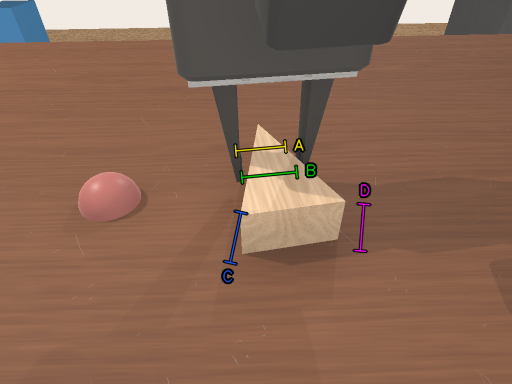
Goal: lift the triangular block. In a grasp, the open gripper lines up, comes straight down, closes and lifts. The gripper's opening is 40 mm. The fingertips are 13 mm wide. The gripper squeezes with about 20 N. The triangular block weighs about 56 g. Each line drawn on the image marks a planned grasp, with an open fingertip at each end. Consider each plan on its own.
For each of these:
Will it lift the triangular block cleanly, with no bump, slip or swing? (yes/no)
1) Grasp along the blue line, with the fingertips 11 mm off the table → no
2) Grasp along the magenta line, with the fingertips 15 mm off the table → no
